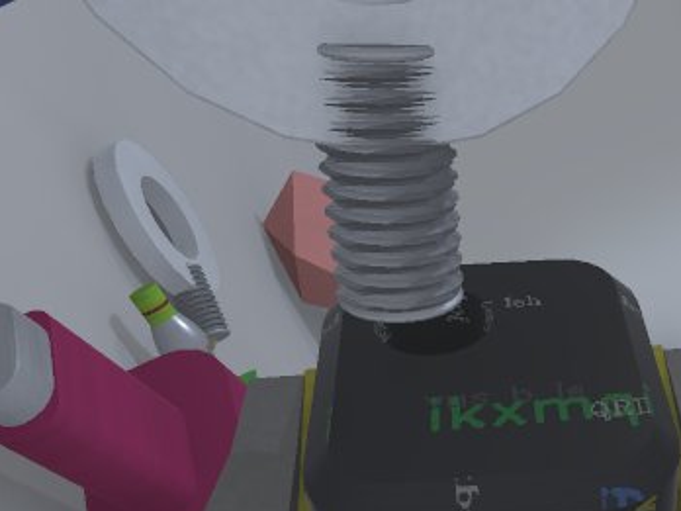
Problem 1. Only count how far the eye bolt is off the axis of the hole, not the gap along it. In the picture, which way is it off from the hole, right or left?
left
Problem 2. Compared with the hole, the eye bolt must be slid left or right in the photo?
Right
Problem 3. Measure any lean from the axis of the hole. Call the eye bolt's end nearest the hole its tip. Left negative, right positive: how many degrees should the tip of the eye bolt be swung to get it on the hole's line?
3.3°
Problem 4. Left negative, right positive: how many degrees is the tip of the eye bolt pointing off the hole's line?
-3.3°
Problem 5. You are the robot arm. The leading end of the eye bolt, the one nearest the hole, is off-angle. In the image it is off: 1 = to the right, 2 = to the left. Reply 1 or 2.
2
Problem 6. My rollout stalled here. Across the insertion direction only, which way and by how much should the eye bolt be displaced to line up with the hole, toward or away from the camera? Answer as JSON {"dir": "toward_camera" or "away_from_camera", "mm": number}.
{"dir": "away_from_camera", "mm": 7.3}
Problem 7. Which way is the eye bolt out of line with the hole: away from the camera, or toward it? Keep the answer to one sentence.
It is out of line toward the camera.
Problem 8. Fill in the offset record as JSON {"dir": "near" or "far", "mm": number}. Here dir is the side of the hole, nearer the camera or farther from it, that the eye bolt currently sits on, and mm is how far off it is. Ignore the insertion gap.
{"dir": "near", "mm": 7.3}
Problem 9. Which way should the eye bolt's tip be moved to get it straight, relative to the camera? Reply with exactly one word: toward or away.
away
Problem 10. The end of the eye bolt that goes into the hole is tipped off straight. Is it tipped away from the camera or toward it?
toward
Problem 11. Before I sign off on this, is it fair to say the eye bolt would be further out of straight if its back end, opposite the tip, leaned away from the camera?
Yes
